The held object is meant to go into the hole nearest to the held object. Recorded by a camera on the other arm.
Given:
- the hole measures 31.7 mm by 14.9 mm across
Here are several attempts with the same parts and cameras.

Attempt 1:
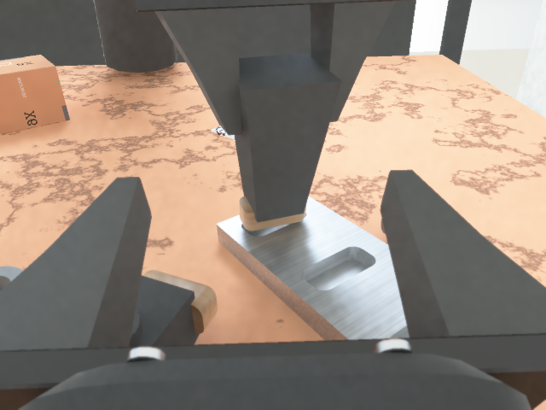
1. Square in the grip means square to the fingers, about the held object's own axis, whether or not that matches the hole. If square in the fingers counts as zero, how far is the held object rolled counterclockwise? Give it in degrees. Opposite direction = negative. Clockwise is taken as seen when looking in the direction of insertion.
0

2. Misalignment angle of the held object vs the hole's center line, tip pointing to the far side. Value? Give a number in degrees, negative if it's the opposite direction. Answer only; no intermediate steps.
6

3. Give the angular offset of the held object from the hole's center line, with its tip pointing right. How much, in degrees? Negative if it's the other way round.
-3

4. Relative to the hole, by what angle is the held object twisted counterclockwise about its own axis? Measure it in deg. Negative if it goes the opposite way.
-16

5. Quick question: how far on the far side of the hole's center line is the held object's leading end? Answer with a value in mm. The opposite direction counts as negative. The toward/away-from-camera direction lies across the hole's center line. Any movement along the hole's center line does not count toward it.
-2

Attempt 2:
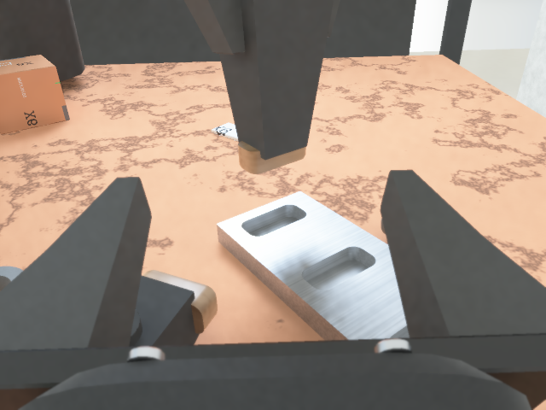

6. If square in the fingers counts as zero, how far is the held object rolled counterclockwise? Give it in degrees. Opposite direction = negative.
0

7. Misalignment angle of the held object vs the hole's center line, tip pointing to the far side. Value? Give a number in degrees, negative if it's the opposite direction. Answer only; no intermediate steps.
0

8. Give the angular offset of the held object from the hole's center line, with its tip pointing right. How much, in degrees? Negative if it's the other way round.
0

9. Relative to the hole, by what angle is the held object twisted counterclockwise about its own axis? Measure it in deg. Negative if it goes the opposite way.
0

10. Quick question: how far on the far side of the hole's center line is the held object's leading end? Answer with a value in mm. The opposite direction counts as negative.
0

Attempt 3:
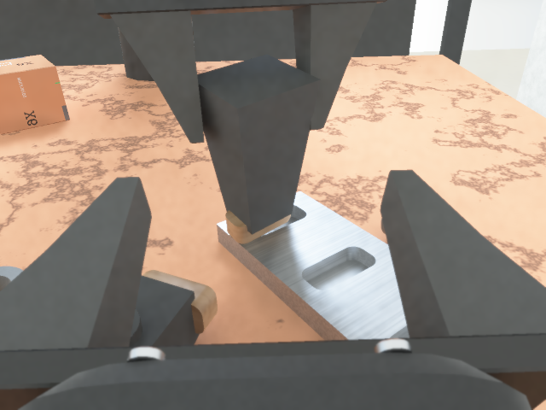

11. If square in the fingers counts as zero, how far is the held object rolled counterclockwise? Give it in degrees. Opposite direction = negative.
23

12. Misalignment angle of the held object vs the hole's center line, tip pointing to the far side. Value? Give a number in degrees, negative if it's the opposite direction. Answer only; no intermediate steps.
8

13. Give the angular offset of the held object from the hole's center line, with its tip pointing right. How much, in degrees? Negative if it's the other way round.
0

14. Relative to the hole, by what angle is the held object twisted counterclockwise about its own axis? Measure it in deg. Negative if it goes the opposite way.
1

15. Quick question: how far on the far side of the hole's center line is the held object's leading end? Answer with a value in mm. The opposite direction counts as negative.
-7

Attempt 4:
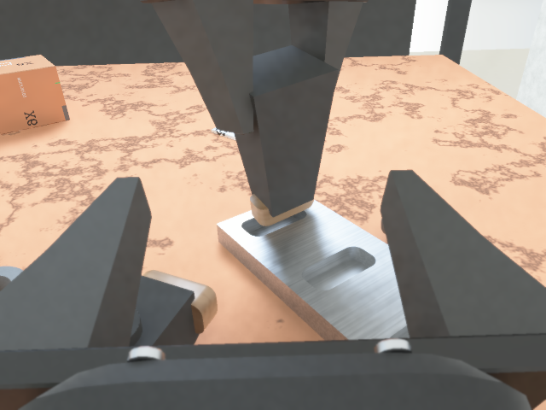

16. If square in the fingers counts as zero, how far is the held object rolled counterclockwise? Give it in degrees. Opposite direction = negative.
-16

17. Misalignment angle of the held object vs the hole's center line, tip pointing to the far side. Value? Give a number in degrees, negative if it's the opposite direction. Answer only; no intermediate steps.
9

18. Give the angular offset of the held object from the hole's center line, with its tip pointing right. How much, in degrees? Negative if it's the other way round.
2

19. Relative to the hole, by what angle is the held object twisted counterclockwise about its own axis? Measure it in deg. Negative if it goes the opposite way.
-6

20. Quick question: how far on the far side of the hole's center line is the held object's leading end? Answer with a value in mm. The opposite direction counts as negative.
5

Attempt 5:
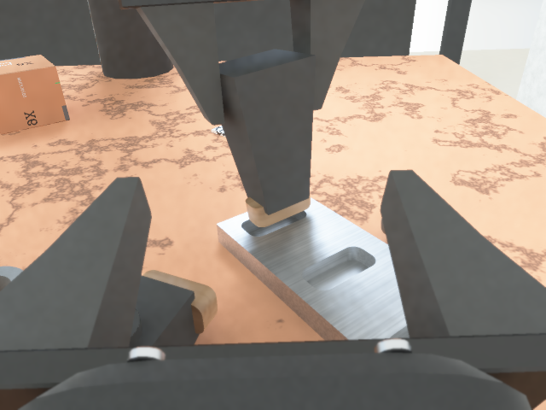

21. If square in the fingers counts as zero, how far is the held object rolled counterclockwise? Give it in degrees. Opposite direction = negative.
10

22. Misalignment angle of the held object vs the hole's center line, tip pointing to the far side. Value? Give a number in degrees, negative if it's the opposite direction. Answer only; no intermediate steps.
-2

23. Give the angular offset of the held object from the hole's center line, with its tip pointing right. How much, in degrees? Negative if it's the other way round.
7

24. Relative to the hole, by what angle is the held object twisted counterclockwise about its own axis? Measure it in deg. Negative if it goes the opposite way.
-6

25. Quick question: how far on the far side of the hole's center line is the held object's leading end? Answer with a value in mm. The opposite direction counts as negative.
2

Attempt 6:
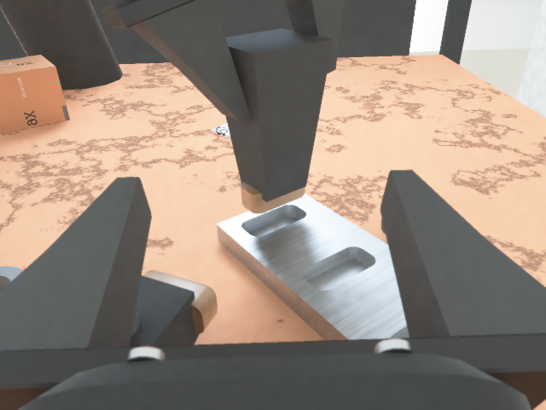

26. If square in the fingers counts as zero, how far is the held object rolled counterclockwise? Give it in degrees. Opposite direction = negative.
3

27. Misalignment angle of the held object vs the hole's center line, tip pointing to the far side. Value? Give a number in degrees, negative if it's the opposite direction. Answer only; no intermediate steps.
0

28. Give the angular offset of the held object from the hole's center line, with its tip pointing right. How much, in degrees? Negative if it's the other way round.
0

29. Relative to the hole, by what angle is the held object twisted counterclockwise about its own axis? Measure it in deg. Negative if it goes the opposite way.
0

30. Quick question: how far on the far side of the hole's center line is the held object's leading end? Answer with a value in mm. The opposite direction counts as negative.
0

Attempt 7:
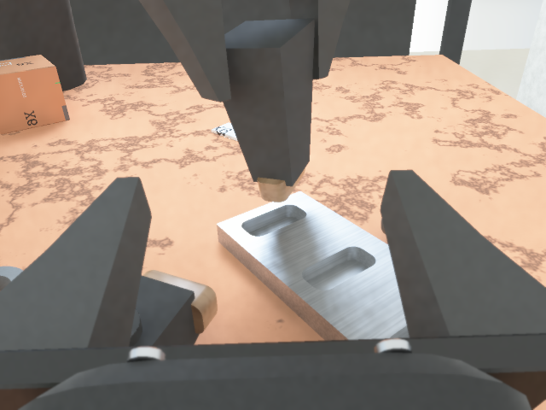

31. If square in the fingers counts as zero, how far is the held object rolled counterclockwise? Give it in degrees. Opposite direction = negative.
29

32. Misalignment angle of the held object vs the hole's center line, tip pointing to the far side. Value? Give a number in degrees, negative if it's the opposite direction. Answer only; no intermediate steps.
5

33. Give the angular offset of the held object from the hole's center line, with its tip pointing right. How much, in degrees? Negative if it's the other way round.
7

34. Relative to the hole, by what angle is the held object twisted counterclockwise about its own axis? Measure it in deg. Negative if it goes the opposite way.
29

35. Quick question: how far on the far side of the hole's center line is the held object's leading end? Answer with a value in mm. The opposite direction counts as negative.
10

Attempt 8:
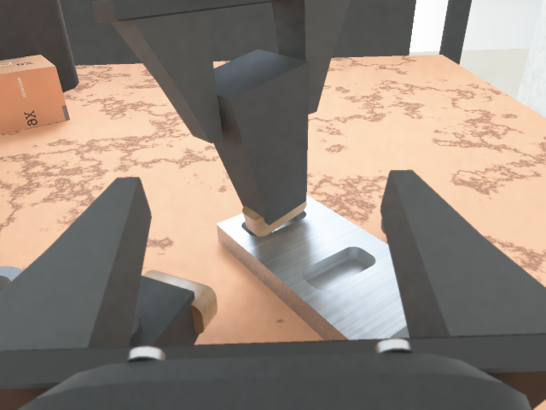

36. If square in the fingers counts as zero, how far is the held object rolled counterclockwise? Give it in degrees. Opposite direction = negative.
2

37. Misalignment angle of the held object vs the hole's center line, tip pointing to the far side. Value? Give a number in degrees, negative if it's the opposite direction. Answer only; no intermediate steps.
6

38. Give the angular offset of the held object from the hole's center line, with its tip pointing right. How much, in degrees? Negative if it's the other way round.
9

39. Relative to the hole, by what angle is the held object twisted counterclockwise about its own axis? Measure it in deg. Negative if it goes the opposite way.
2

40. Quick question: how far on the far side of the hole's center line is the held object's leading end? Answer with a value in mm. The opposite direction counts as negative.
-2
